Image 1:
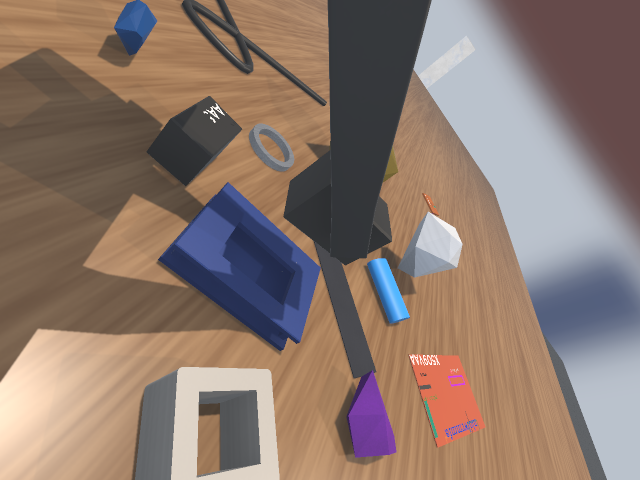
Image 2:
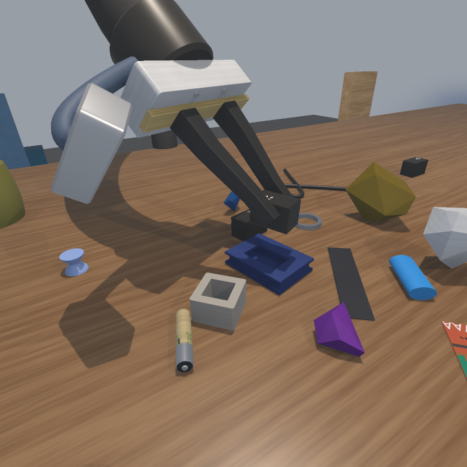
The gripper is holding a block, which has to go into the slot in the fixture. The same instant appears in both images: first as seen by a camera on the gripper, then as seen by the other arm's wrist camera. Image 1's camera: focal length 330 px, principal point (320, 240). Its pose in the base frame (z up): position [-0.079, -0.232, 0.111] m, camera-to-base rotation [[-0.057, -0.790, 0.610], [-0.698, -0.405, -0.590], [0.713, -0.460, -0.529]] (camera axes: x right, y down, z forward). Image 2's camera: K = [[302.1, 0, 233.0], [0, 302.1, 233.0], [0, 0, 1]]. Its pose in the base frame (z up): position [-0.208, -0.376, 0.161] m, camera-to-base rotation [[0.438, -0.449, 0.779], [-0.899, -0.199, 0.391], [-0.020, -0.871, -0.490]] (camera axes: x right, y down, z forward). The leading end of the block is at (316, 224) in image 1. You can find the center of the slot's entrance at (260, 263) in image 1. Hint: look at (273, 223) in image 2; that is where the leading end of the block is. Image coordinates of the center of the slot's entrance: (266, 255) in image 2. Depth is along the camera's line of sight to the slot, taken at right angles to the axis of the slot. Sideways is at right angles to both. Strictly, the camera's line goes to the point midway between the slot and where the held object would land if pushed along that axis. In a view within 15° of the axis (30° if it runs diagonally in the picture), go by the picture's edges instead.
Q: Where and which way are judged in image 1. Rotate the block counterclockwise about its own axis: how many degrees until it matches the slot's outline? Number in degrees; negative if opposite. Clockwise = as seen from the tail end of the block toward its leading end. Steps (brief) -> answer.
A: Across its leading end, its midline runs from (286, 199) to (343, 246)
Matched to the slot, that would run from (288, 195) to (342, 251)
So it's rolled about 12° counterclockwise
So: -12

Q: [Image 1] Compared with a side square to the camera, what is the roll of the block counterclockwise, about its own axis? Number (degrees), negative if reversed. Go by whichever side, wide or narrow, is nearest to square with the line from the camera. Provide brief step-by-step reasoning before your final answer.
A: Across its leading end, its midline runs from (286, 199) to (343, 246)
Square to the camera, that would run from (294, 189) to (338, 259)
So it's rolled about 33° counterclockwise
So: 33

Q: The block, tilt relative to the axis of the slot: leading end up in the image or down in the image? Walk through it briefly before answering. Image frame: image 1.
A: Leading end at (316, 224)
10 mm back along its center line: (336, 212)
If it were straight, that would be at (335, 211)
The difference has a component of 0.8 px down in the image
At about 2.64 px/mm, that's 0.8 / 2.64 = 0.3 mm
Its tail end leans asin(0.3 / 10) = 2° that way, so its leading end points up in the image
So: up

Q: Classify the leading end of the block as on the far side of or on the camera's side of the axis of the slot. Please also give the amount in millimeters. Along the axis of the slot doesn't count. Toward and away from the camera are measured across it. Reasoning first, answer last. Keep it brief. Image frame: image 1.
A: Image 1: leading end at (316, 224), slot at (260, 263)
Image 2: leading end at (273, 223), slot at (266, 255)
Let g be the gap along the axis, d the offset away from image 1's camera, and s the offset downward in image 1
s ≈ -0.1 mm
In image 1 it looks 26.3 mm out along the axis: 0.74 g + 0.68 d = 26.3
In image 2 it looks 5.0 mm across the axis (right is positive): 0.87 d + 0.49 s = 5.0
Solving: g = 30.2 mm, d = 5.8 mm
So: 5.8 mm to the far side
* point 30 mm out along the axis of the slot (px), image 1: (309, 229)
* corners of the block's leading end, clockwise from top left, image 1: (289, 184), (343, 230), (342, 263), (283, 217)
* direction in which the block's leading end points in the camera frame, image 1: [-0.74, 0.44, 0.51]
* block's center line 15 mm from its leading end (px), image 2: (274, 207)
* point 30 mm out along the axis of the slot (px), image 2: (267, 225)
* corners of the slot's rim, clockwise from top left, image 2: (243, 253), (259, 244), (289, 258), (273, 269)
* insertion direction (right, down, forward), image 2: [0.02, 0.87, 0.49]
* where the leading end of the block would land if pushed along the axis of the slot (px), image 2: (272, 254)
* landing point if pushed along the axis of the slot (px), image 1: (268, 257)
